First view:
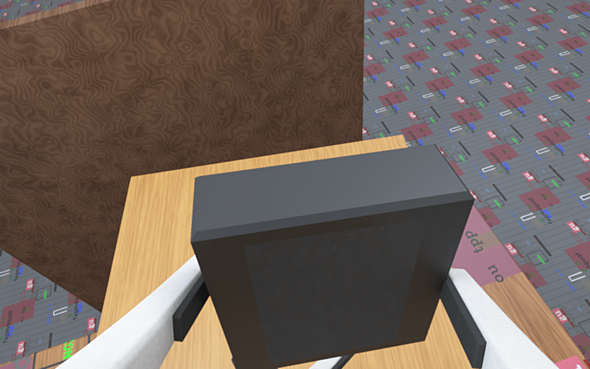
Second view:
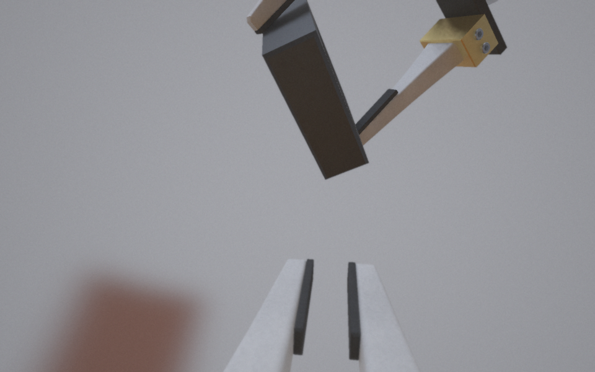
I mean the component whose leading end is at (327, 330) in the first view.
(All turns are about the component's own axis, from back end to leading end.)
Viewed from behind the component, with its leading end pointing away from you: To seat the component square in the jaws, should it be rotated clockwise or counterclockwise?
clockwise

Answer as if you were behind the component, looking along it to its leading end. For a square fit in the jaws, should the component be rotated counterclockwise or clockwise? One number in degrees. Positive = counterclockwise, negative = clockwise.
-14.8
